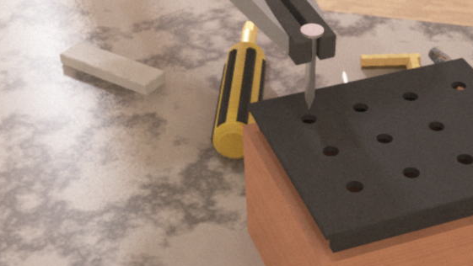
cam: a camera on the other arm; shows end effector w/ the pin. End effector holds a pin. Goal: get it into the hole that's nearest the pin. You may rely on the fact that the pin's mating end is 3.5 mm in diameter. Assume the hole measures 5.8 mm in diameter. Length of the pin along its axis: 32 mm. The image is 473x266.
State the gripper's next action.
Shift the pin 1.5 mm to the near side. Then slide it straight in.
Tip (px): (309, 108)
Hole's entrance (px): (308, 119)
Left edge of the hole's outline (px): (300, 119)
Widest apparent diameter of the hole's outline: 16 px
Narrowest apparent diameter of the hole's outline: 9 px
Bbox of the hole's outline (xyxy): [300, 114, 316, 123]
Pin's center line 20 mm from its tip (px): (311, 60)
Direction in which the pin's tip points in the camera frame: [0.00, 0.71, 0.70]
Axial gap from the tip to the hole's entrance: 3.5 mm
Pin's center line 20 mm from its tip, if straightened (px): (309, 59)
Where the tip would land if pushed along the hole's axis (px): (308, 116)
